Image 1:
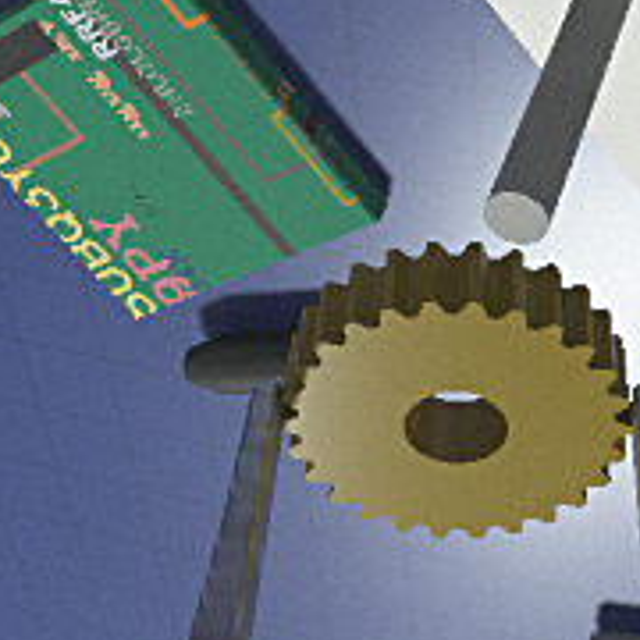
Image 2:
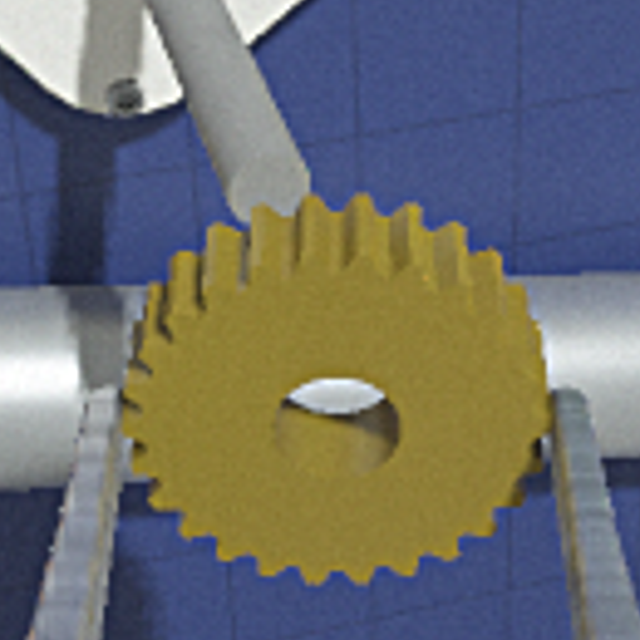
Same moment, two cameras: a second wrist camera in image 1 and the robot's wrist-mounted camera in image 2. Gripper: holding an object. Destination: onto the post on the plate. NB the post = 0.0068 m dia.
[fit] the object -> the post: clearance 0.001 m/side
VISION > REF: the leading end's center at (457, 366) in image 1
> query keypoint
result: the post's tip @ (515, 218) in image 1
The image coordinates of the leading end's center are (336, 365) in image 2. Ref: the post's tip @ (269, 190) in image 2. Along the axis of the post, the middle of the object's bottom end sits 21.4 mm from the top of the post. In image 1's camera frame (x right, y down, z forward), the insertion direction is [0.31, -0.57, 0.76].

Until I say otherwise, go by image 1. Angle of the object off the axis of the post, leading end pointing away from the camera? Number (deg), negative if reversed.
5
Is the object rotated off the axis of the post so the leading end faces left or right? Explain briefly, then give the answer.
Leading end at (457, 366)
10 mm back along its center line: (454, 456)
If it were straight, that would be at (423, 453)
The difference has a component of 30.7 px right
At about 12.25 px/mm, that's 30.7 / 12.25 = 2.5 mm
Its back end leans asin(2.5 / 10) = 14° that way, so its leading end points left
=> Left
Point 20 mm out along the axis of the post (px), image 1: (458, 364)
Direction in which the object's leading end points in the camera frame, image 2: [0.00, -0.58, 0.81]
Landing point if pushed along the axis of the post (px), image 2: (266, 205)
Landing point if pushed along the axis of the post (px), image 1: (519, 209)
